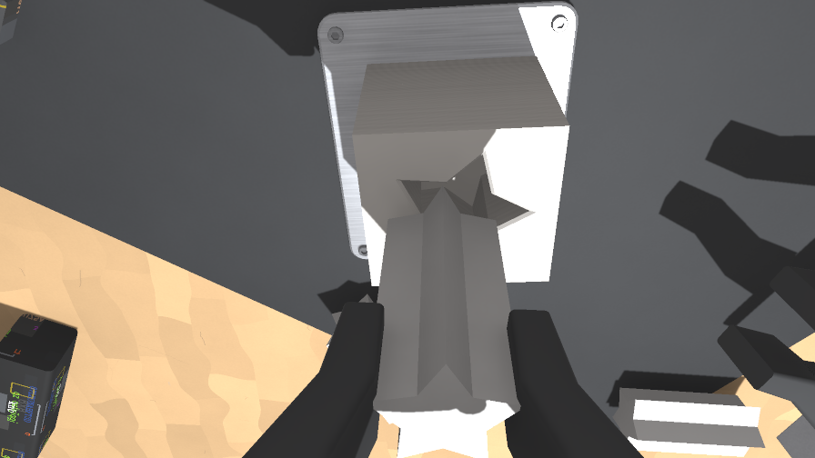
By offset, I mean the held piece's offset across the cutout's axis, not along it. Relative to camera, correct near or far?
Near
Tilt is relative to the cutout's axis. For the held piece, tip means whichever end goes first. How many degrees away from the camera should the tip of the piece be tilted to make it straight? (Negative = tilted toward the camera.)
-3°
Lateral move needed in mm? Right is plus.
5.0 mm
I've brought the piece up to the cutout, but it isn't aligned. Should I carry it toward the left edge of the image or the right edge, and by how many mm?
The right edge, 5.0 mm
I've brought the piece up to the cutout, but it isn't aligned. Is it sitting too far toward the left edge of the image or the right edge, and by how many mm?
The left edge, 5.0 mm
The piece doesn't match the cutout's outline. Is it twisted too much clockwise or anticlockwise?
anticlockwise
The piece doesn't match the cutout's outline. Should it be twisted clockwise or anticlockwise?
clockwise
